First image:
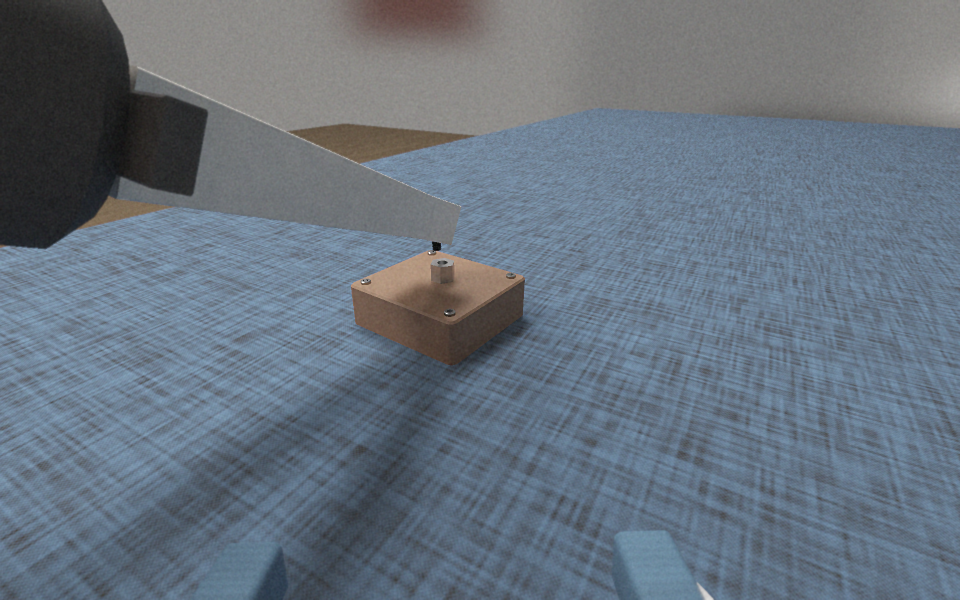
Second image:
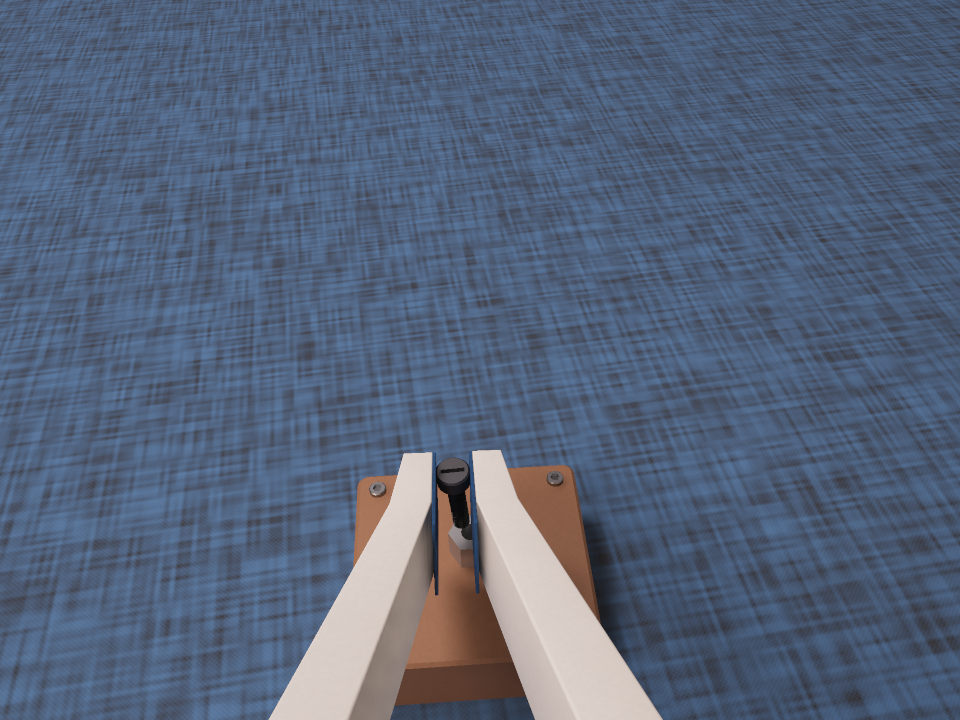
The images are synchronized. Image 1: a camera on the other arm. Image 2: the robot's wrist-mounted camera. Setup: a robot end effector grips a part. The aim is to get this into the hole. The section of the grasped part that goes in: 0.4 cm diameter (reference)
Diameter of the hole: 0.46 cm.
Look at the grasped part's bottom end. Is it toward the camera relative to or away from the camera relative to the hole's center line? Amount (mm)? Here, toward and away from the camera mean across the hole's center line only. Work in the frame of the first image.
away, 0.6 mm
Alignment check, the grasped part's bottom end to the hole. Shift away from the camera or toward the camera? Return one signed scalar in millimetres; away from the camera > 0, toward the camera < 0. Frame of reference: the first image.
-0.6
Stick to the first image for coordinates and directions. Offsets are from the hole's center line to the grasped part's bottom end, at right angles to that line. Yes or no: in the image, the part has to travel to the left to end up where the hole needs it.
No
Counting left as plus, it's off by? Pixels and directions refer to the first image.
2.2 mm
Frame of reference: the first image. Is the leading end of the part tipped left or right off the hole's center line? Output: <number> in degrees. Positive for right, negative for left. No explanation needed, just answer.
4
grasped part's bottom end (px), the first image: (437, 249)
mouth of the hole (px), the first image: (442, 262)
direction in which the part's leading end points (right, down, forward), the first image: [0.06, 0.90, 0.44]
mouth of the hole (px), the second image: (470, 531)
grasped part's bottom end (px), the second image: (461, 521)
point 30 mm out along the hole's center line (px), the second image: (466, 452)
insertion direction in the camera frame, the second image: [0.02, 0.71, 0.70]
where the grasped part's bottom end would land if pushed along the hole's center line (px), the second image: (462, 535)
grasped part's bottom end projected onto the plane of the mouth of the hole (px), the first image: (437, 262)
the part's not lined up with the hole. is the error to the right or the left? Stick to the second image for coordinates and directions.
to the left
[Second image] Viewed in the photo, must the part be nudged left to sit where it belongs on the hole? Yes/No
No
